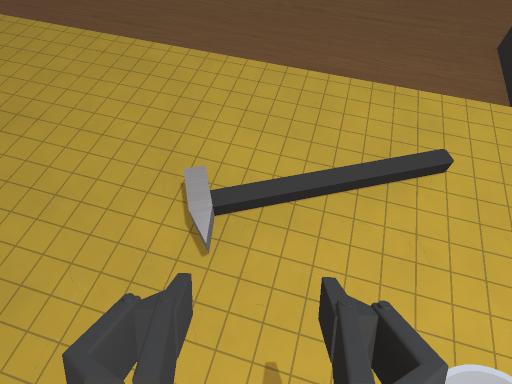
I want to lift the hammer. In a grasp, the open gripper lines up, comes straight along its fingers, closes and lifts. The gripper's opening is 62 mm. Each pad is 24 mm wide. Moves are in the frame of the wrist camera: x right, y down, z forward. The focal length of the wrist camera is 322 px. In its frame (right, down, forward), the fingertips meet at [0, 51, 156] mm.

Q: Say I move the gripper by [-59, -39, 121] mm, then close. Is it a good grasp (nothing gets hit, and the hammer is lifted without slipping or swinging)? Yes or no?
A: Yes
